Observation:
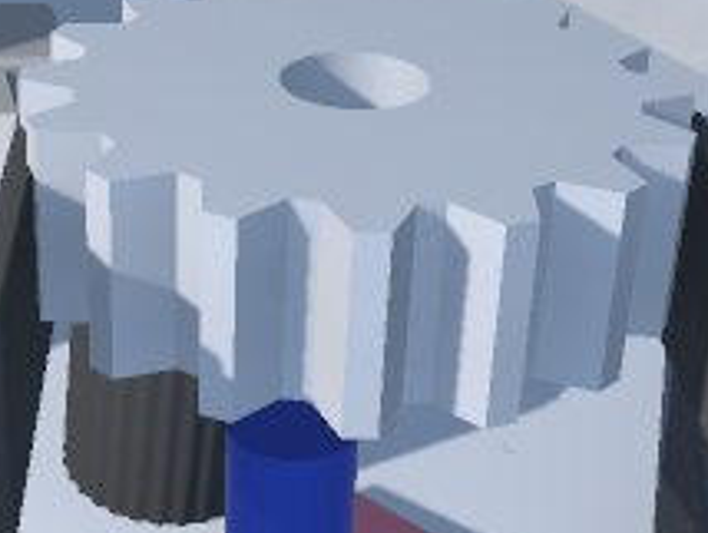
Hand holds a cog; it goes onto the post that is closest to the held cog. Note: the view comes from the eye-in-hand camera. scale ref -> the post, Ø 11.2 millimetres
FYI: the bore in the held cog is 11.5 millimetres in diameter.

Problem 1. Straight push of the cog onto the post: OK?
No. Move the cog 3.8 mm left. Then guide it straight on.
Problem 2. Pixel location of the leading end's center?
[344, 260]
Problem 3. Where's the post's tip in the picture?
[292, 424]
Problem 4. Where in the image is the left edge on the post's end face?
[226, 421]
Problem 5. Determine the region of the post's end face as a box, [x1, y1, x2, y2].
[226, 390, 358, 460]
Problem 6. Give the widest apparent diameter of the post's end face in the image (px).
132
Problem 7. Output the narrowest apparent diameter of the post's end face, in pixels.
70
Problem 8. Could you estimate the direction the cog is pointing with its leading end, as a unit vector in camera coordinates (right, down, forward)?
[-0.01, 0.88, 0.47]
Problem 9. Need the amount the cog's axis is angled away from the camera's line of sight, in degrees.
62
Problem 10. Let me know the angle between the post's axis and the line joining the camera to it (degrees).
58
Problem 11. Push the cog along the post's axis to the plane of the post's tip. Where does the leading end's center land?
[337, 425]
